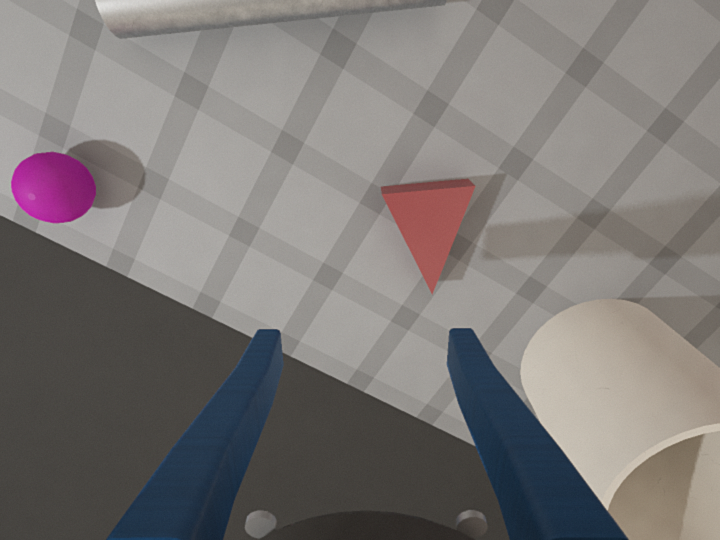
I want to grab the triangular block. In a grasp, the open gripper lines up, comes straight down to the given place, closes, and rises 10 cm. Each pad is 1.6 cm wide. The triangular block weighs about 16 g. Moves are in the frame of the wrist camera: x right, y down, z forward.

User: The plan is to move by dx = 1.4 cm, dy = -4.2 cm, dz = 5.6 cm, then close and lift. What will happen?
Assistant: The fingers miss it, and close on air.

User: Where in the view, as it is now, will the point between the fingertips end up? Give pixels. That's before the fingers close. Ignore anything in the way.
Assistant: (392, 239)

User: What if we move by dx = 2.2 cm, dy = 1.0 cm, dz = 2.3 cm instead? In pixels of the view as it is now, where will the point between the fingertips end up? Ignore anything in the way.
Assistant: (418, 363)

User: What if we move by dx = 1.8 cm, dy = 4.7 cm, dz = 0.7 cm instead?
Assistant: (412, 472)
